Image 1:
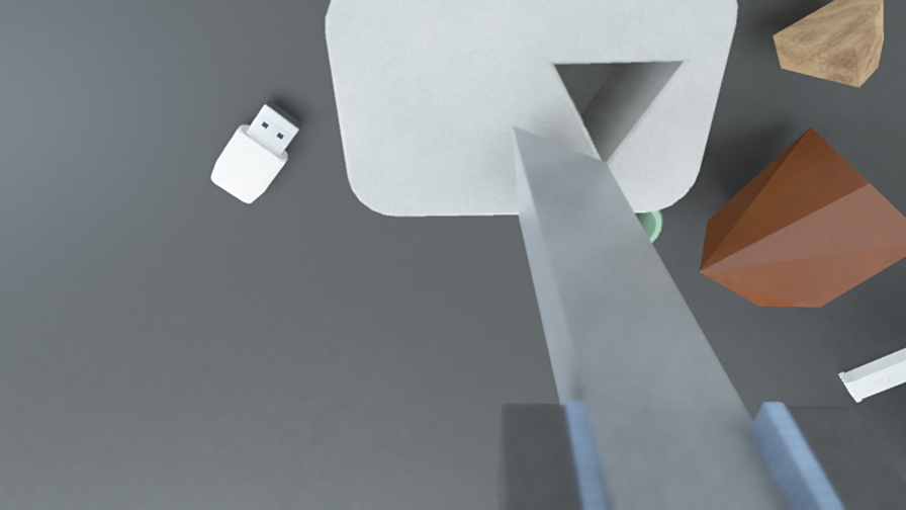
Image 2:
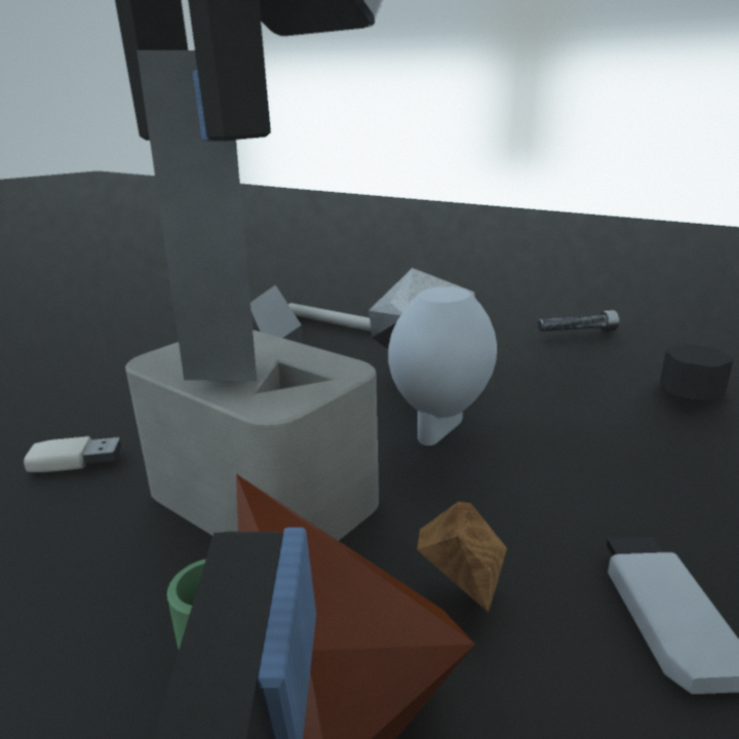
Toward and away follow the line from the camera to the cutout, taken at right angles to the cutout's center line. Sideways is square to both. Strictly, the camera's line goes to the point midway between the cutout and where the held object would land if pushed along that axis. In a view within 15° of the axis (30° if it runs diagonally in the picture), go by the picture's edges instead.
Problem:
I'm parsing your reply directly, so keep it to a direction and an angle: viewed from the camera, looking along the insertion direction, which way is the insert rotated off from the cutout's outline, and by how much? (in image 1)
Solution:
clockwise 24.0°
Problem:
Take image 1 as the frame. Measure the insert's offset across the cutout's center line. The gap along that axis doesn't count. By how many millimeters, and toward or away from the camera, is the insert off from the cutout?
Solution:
6.4 mm away from the camera.
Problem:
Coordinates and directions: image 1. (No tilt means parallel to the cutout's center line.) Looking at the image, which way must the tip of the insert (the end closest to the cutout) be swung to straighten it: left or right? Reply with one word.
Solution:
right
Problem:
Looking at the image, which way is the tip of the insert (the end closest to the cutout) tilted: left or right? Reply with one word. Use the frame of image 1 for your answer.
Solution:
left
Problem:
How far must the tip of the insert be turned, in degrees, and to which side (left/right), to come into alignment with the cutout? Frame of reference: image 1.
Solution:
1.9 degrees, right
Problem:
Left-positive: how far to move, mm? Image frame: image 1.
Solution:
-18.3 mm
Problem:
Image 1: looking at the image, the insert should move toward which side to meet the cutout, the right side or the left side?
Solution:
the right side
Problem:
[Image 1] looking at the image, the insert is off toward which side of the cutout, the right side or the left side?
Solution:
the left side
